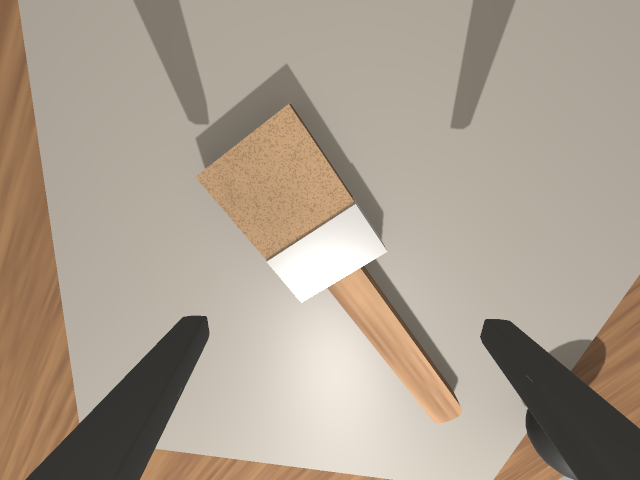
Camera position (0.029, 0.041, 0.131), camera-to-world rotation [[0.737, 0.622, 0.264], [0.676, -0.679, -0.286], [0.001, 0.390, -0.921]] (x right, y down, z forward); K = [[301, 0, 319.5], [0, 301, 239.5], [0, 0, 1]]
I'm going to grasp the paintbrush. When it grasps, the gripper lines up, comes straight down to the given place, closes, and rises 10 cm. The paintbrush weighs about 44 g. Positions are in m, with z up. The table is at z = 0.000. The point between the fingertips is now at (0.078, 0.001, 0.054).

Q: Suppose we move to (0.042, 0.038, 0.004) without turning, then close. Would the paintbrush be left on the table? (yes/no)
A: yes

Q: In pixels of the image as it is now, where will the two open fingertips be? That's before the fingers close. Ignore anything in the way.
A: (227, 140) and (443, 143)

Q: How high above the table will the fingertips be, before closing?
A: 0.004 m

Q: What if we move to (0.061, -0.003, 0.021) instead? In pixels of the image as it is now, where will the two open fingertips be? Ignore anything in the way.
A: (195, 254) and (409, 257)

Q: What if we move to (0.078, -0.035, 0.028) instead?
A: (180, 336) and (383, 338)

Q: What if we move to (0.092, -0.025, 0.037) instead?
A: (214, 356) and (428, 358)

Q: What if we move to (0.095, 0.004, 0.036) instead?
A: (265, 315) and (491, 317)
